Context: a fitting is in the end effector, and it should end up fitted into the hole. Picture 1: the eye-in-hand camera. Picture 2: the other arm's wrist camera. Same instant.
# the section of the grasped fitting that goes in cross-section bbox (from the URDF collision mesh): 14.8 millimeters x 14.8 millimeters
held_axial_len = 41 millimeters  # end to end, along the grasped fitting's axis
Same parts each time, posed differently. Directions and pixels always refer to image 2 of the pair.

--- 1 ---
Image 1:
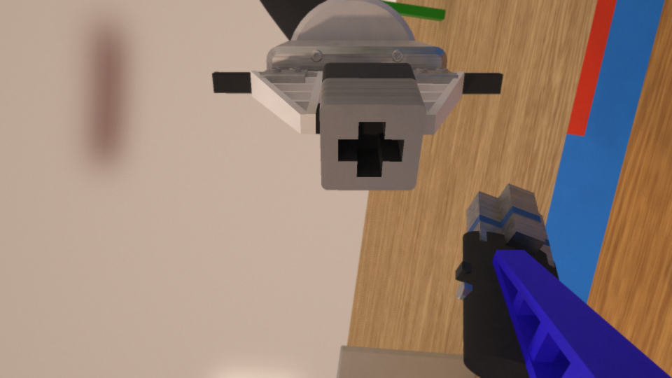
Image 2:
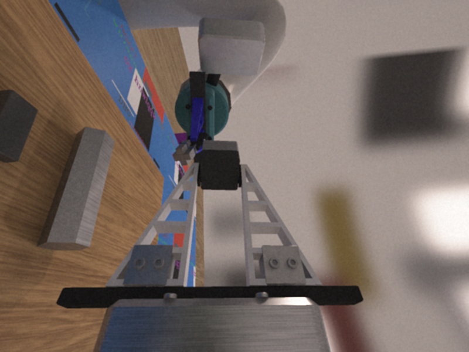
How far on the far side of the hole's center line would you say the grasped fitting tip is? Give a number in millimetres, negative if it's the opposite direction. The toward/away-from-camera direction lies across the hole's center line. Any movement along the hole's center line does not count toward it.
14.0

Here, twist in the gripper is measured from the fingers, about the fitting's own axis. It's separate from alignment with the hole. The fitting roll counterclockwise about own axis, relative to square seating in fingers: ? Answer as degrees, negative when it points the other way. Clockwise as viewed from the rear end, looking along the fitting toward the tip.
-15.4

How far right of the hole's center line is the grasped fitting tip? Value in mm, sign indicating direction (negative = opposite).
-27.3

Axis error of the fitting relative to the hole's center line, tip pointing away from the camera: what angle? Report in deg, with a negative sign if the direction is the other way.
4.1

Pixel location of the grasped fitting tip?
[181, 157]

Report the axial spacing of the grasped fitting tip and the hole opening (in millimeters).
11.8 mm

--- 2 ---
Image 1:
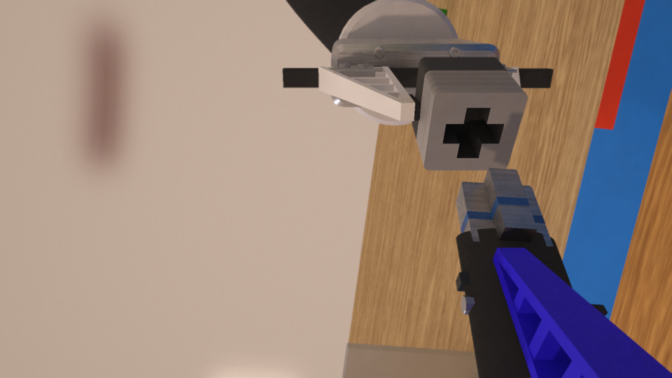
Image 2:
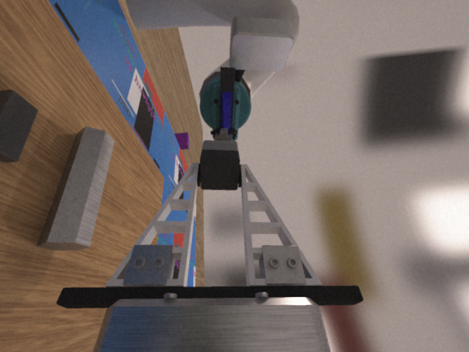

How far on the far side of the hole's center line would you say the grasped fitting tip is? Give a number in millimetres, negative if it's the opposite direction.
0.1

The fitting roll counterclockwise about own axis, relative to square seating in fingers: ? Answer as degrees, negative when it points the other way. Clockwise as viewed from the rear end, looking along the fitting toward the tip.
-1.7

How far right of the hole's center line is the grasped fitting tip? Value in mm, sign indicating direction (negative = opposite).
2.1

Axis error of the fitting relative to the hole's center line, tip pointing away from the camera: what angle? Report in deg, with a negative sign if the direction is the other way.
-7.6

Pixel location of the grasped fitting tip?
[223, 141]

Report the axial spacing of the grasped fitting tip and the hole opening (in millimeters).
25.2 mm

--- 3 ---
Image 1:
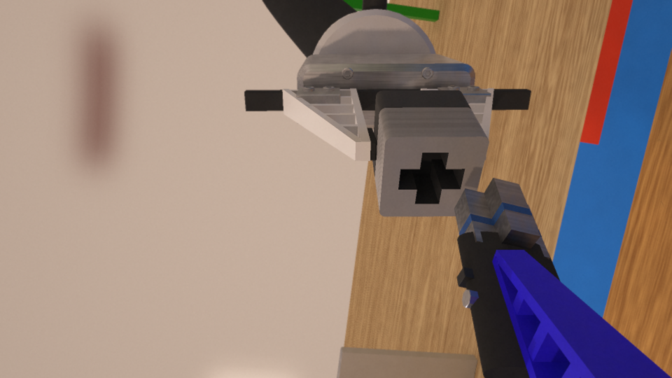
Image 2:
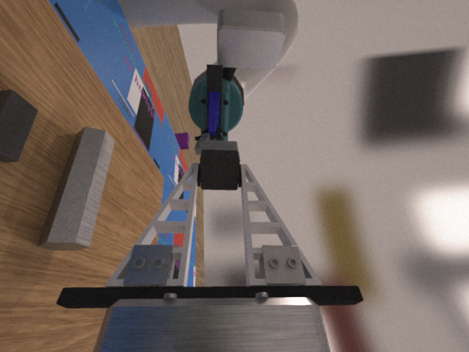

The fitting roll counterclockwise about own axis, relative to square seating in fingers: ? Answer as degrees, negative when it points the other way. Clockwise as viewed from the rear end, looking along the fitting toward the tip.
-13.1

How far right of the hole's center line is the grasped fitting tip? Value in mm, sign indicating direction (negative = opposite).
-11.5

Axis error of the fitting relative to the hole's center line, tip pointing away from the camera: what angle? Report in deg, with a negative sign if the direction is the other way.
-0.5

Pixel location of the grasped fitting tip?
[204, 150]

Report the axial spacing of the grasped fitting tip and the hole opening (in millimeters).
9.0 mm
